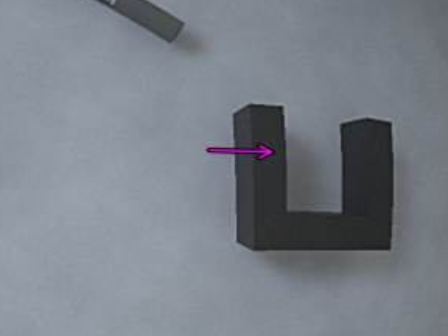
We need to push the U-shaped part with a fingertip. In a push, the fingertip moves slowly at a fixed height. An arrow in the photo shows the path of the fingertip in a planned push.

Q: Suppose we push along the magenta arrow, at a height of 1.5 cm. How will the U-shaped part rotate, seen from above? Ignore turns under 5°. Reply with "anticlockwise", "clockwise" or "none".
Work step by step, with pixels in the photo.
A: The push goes from (209, 150) to (271, 152).
In the photo, it goes mostly right.
The center of mass is at (317, 193).
The push's line passes above the center of mass.
Pushing right, above the center of mass, turns it clockwise.
Answer: clockwise
